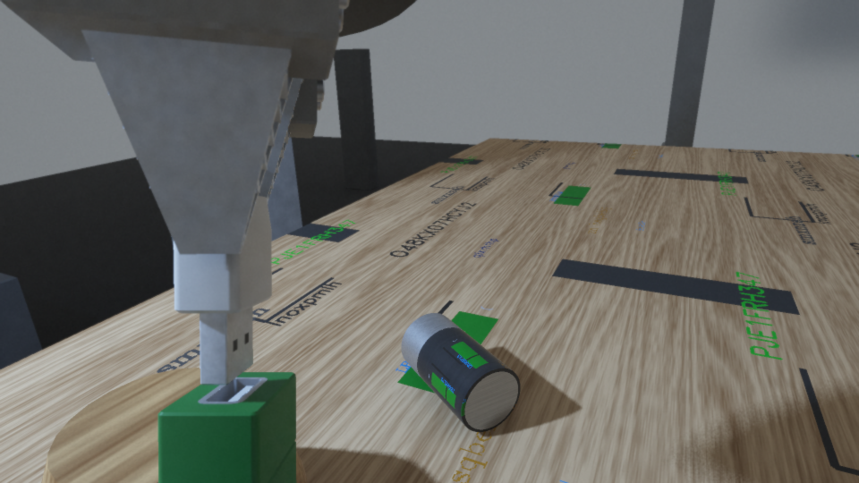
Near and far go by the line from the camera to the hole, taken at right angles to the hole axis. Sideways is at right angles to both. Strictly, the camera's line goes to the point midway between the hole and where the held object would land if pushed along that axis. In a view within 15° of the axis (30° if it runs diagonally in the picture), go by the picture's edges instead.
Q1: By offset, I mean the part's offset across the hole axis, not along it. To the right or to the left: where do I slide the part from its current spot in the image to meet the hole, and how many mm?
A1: To the right, 1.1 mm

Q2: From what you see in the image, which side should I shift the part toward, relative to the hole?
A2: The right

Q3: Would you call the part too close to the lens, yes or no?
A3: Yes

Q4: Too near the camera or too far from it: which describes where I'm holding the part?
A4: Too near the camera.
